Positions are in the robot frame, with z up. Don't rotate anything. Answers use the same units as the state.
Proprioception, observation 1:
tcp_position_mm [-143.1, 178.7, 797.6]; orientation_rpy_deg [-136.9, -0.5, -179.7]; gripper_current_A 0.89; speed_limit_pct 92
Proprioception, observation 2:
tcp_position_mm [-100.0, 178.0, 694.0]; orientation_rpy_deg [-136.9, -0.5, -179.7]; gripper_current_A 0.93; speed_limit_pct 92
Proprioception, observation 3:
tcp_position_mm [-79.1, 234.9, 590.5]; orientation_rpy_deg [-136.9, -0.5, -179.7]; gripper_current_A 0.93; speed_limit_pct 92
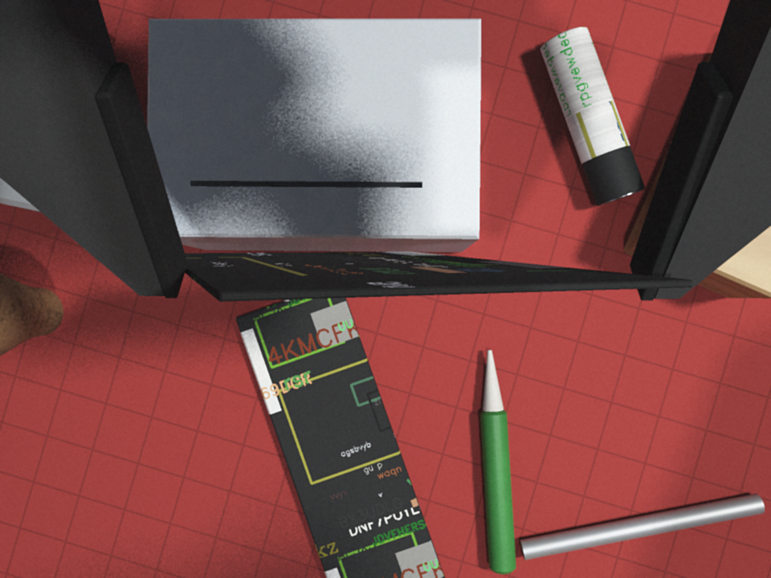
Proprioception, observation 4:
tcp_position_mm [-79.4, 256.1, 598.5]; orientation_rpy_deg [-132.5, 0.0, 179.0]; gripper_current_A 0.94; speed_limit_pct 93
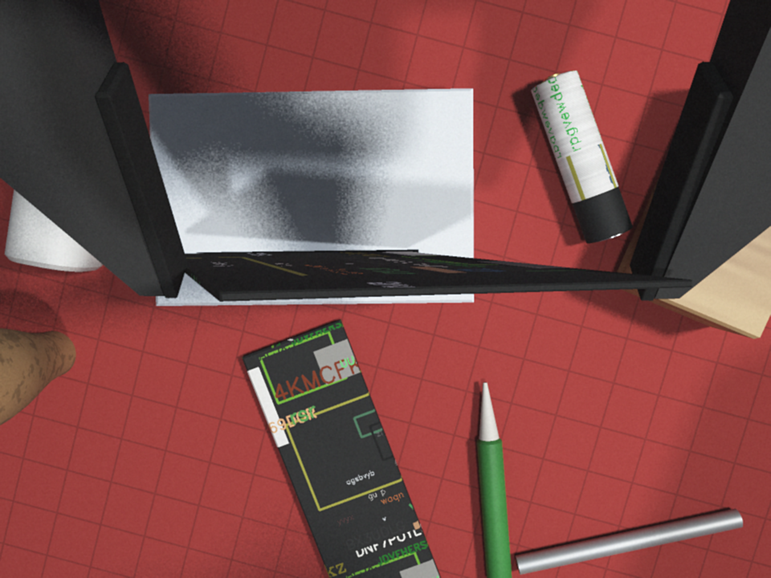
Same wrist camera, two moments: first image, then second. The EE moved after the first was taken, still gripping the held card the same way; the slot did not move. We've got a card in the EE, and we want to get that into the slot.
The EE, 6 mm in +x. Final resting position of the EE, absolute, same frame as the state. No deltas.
[-73.4, 256.1, 598.5]
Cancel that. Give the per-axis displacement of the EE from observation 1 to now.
[63.7, 77.4, -199.1]
